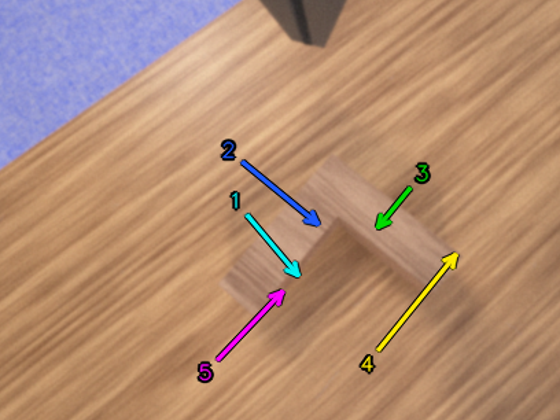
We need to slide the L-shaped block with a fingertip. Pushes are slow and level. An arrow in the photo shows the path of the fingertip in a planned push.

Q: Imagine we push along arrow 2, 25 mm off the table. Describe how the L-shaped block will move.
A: It slides along with almost no turn.
